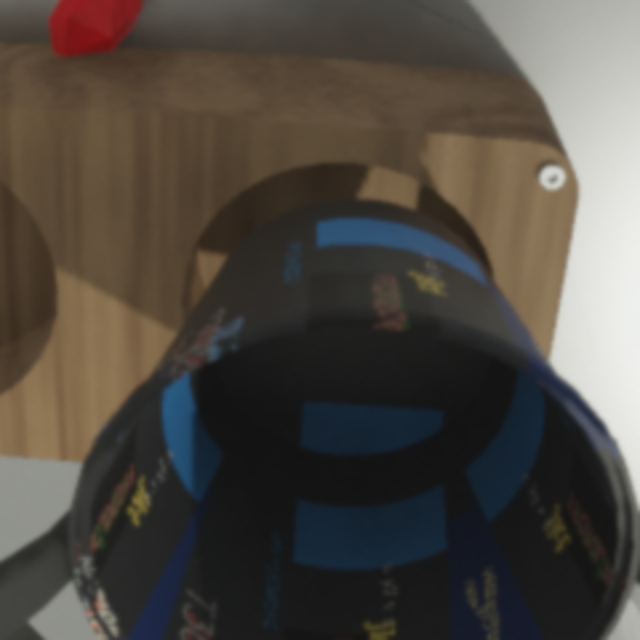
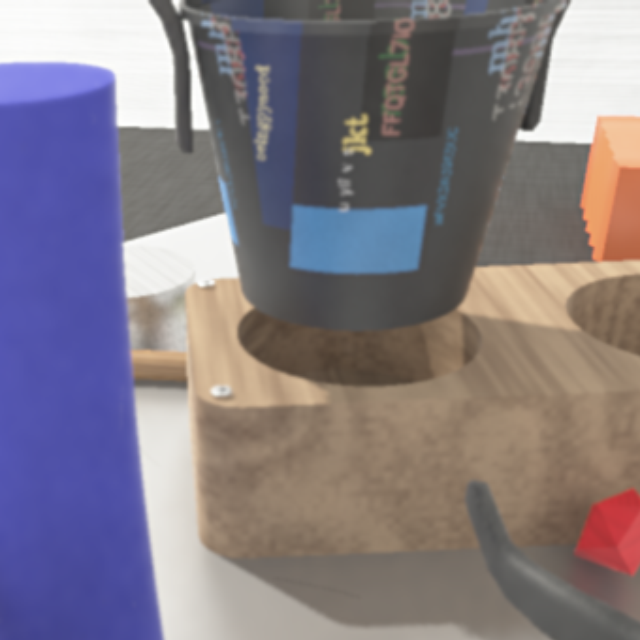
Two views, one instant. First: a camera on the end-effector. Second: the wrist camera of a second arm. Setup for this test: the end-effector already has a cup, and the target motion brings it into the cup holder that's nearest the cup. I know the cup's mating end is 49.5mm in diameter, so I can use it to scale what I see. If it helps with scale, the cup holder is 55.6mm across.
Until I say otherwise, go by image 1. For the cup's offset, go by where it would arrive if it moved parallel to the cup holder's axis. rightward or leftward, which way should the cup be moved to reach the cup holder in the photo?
leftward
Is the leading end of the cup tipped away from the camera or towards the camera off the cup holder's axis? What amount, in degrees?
0.4° towards
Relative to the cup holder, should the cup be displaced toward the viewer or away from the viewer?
Away from the viewer
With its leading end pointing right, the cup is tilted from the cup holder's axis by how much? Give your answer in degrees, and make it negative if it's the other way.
-0.5
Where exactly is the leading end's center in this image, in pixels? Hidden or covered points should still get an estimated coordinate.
[352, 335]
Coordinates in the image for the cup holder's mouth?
[339, 310]
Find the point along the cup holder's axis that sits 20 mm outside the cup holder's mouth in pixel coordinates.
[338, 369]
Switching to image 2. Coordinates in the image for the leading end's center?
[352, 285]
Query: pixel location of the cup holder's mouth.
[357, 331]
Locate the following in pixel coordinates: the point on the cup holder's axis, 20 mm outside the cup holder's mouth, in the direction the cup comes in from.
[362, 248]
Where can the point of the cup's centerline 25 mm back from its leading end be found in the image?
[358, 173]
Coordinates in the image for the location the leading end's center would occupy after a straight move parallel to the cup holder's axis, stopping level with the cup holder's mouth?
[349, 335]
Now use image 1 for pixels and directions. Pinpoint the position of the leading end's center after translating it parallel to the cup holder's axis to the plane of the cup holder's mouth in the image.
[352, 301]
